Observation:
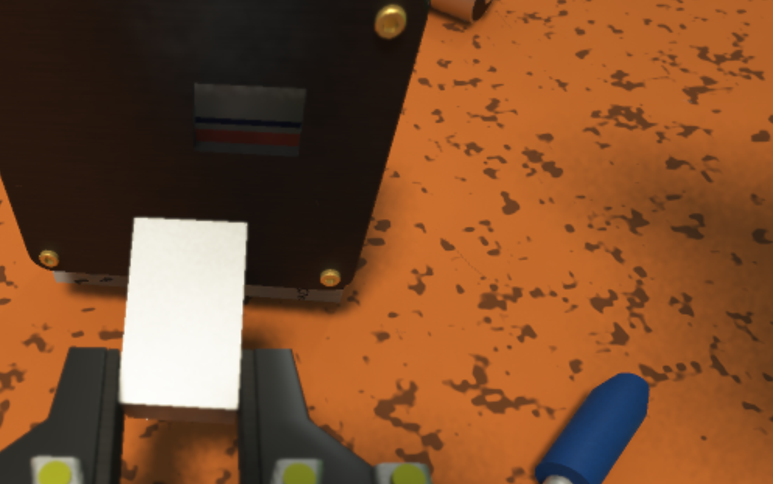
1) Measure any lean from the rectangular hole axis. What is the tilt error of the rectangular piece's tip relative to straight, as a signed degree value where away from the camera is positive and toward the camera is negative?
-17°
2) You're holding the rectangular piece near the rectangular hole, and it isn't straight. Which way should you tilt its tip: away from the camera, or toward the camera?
away
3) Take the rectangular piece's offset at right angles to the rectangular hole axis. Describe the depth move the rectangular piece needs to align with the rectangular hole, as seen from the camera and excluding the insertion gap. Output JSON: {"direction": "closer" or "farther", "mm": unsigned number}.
{"direction": "closer", "mm": 10.1}
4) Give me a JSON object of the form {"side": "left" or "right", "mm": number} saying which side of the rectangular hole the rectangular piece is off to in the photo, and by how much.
{"side": "left", "mm": 7.1}
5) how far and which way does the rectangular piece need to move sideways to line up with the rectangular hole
7.1 mm right
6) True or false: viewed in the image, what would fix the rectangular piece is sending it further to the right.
True
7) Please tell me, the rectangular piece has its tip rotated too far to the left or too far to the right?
Too far to the left.
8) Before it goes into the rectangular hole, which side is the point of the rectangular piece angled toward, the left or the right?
It's angled toward the left.
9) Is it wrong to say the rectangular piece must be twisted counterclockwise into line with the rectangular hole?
No
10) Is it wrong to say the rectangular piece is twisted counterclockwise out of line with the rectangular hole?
Yes
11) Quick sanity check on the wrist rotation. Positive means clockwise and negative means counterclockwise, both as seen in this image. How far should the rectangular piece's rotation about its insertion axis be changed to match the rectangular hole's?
-2°
